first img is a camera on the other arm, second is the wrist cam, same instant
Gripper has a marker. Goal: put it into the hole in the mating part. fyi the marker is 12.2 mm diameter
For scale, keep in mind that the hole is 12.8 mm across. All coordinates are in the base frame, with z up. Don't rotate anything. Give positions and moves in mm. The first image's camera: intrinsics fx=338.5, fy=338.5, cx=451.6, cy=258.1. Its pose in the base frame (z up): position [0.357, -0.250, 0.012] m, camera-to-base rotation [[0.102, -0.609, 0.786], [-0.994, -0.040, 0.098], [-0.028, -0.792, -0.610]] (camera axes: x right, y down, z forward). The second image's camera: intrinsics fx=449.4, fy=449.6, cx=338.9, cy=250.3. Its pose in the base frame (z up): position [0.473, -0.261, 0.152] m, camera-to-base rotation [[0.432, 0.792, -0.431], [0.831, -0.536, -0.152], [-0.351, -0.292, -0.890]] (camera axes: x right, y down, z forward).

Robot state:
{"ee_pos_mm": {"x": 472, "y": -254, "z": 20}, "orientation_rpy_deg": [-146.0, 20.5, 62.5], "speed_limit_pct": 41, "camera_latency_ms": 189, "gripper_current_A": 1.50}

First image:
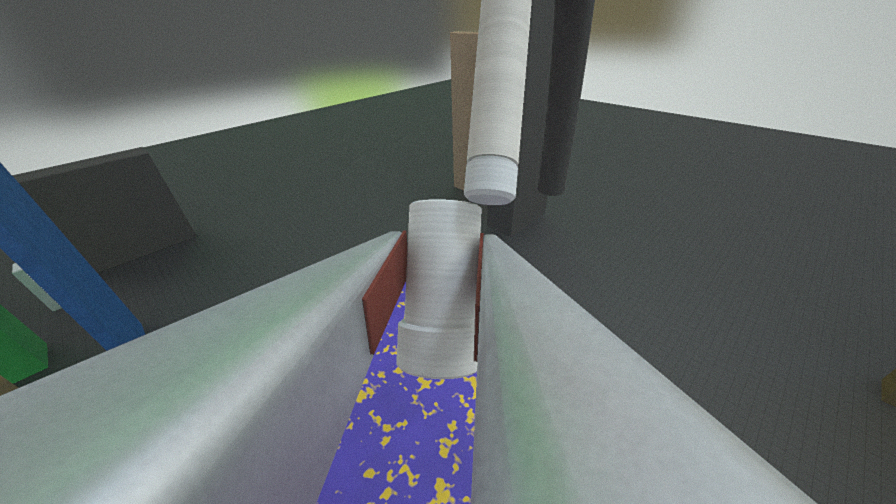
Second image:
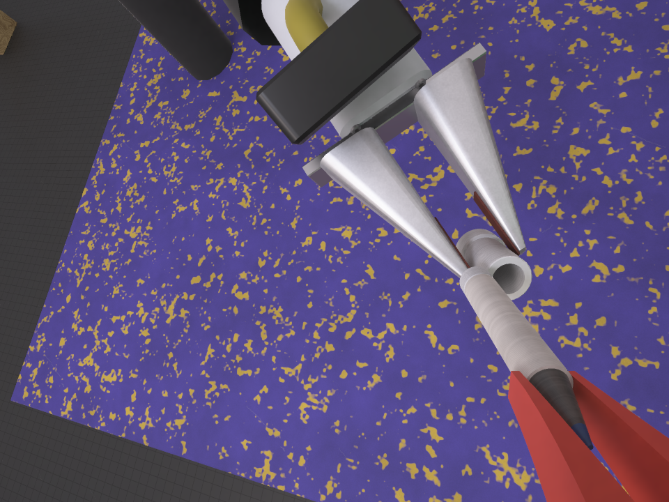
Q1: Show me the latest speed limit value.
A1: 41%

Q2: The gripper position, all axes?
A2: {"x": 472, "y": -254, "z": 20}

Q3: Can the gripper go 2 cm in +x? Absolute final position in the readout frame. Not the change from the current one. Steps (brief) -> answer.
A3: Now at {"x": 472, "y": -254, "z": 20}
Move by {"x": 20, "y": 0, "z": 0}
x: 472 + 20 = 492
y: -254 + 0 = -254
z: 20 + 0 = 20
Answer: {"x": 492, "y": -254, "z": 20}
